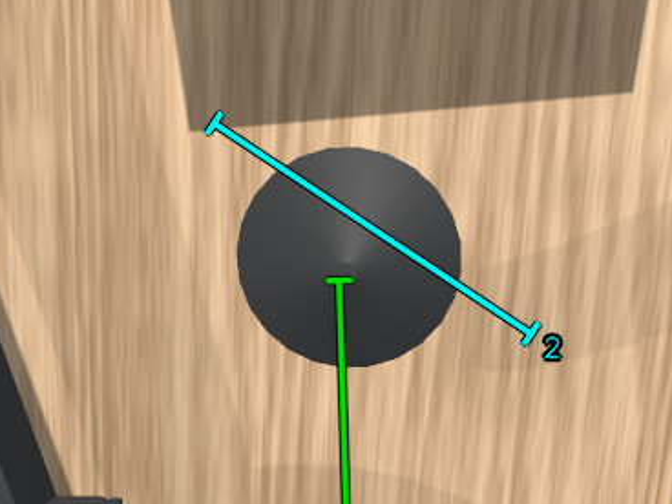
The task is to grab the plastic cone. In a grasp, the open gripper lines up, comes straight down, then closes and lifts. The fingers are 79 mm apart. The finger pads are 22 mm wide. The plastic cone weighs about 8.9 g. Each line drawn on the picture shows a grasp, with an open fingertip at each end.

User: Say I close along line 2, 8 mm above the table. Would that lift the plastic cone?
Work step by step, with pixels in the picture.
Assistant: Open fingertips: [214, 123] and [531, 333]
Way in: clear.
The fingers overlap it by 6 mm from their tips.
They meet a corner or a slope.
That's too steep for friction to hold.
Answer: No
